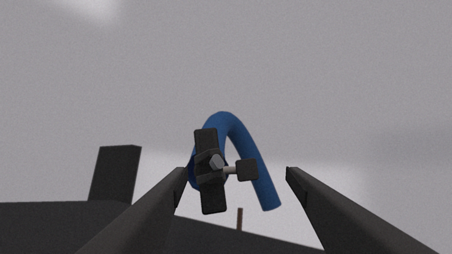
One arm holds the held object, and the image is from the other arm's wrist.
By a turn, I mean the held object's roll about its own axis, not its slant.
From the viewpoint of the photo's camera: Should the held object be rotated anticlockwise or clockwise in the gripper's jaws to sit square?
Clockwise
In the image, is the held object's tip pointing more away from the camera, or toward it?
Toward
